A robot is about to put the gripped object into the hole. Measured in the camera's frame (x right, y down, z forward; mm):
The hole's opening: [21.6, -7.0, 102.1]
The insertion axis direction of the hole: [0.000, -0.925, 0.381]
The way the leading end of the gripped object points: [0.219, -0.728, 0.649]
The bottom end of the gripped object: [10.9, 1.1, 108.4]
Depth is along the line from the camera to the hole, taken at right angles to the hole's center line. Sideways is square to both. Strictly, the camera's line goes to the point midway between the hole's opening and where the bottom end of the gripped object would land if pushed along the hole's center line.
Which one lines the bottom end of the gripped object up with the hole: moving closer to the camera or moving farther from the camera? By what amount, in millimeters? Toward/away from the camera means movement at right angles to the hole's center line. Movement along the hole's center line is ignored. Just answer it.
7 mm closer

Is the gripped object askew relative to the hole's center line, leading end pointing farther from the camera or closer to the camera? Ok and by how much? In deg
21 degrees farther

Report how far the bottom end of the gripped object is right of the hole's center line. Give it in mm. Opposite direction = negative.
-12

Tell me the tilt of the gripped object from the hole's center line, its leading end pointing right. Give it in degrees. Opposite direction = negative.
9
